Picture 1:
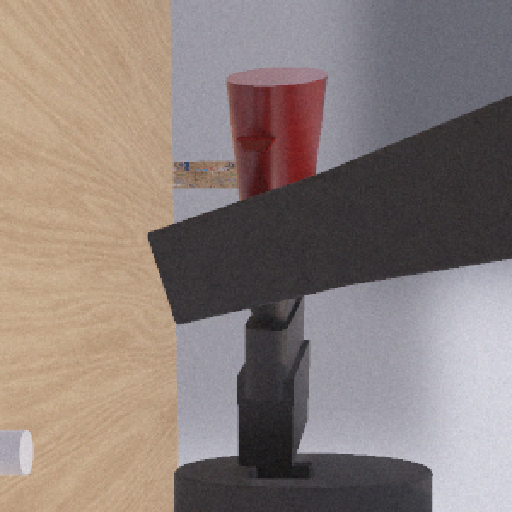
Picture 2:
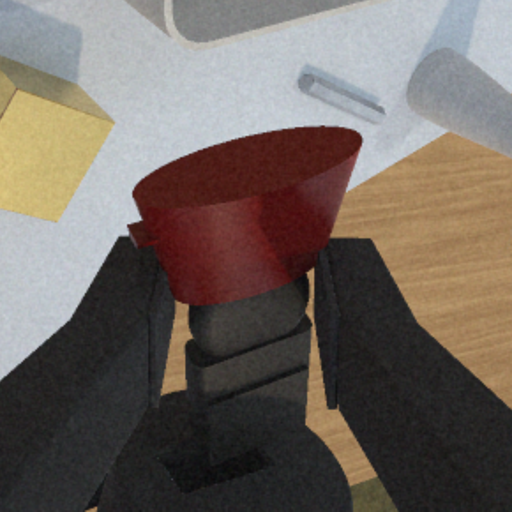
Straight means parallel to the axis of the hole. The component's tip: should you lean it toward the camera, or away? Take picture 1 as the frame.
toward
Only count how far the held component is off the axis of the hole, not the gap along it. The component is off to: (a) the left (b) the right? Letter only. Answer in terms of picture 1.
a
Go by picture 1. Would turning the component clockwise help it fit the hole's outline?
No.
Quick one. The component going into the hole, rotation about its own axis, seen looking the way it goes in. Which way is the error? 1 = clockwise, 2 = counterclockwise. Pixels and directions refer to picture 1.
1
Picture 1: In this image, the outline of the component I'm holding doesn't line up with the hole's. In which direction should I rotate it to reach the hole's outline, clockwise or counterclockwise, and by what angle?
Counterclockwise, 8°.
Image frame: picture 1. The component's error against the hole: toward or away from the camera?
Away
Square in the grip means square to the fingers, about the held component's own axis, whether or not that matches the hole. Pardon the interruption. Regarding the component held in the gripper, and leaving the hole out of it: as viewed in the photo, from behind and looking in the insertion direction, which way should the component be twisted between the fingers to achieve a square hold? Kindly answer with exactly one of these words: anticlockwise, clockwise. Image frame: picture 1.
clockwise
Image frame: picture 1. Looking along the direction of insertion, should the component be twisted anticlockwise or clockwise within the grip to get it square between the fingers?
clockwise
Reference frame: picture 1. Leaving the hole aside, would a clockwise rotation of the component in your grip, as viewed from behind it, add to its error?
No
